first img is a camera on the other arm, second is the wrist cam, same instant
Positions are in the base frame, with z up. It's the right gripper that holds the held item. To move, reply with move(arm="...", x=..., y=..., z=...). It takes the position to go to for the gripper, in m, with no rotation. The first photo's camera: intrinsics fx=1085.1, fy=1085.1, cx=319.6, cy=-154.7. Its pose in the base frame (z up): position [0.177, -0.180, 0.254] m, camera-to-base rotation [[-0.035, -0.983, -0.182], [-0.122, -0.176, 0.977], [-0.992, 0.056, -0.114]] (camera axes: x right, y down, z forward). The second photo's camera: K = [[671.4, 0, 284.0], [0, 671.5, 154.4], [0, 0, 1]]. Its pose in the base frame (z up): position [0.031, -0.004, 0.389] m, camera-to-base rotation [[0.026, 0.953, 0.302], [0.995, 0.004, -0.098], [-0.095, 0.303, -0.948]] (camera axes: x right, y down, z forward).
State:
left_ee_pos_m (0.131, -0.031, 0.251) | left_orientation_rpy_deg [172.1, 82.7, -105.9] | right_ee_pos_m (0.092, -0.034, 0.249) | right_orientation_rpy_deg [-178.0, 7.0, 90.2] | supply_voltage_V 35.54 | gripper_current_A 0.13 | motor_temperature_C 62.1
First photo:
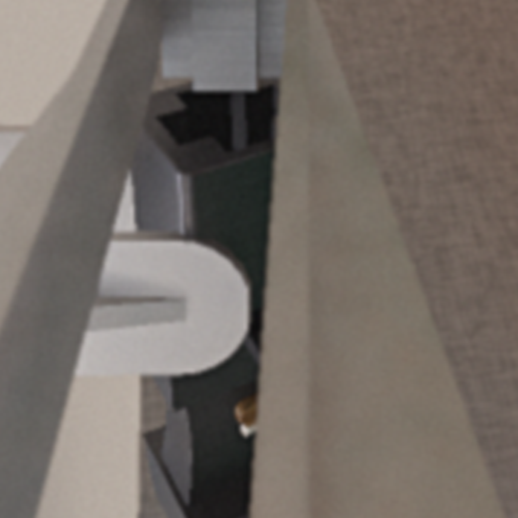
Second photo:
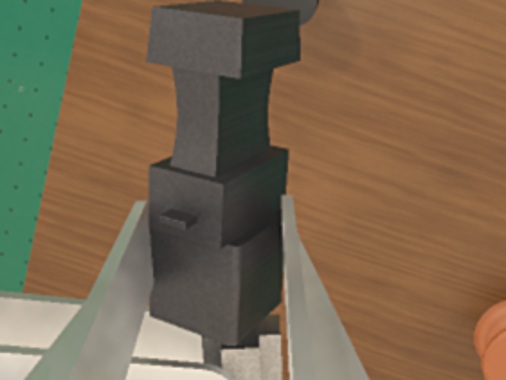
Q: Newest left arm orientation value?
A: [172.1, 82.7, -105.9]

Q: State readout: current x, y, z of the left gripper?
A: (0.131, -0.031, 0.251)
